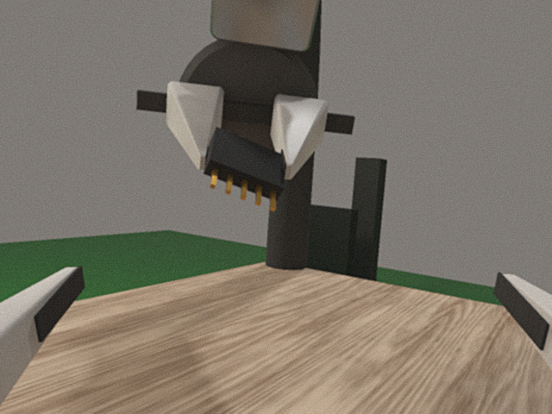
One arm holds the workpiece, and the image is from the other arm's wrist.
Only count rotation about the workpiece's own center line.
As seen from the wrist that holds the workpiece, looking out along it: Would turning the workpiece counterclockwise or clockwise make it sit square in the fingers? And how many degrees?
18° clockwise
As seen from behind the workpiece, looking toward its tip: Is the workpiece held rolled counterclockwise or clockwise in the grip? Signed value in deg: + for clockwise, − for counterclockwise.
-18
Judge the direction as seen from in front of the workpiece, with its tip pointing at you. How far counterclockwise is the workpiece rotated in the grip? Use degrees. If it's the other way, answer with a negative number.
-18
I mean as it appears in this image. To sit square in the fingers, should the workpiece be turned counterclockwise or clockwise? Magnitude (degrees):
18° counterclockwise
